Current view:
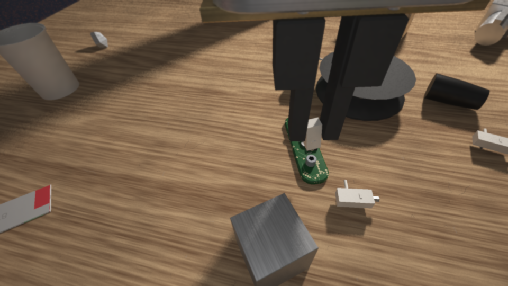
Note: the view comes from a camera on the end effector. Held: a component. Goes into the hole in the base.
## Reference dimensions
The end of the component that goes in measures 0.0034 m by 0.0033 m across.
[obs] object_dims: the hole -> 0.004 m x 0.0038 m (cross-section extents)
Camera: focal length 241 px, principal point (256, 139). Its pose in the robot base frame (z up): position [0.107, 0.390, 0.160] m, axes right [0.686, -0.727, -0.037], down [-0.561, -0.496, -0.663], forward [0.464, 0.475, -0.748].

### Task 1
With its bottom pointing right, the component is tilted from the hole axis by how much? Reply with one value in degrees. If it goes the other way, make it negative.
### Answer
7
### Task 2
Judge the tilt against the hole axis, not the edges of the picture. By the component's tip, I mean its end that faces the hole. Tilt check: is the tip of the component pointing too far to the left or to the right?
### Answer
right
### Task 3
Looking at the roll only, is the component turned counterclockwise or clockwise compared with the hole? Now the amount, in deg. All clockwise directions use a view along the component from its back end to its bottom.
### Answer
Hard to tell from this view: somewhere between 38° clockwise and 28° counterclockwise. I'd look again from closer, or from another side.
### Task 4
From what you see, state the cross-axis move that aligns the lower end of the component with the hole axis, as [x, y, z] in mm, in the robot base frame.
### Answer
[0.8, -0.7, 0.0]
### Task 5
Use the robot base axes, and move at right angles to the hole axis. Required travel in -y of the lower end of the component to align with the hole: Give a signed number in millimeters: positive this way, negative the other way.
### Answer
0.7
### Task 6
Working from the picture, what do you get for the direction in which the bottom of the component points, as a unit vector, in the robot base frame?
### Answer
[0.07, -0.09, -0.99]
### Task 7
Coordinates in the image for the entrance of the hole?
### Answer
(311, 158)
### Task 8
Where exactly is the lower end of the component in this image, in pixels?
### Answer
(311, 149)
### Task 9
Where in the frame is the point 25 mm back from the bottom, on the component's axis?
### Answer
(312, 125)
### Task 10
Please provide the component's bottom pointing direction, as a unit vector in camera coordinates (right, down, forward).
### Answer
[0.15, 0.66, 0.73]
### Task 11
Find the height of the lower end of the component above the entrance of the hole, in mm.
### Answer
11.0 mm
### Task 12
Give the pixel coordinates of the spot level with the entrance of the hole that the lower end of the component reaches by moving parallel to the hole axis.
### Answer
(310, 158)
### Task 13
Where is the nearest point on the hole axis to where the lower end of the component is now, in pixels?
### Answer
(313, 149)
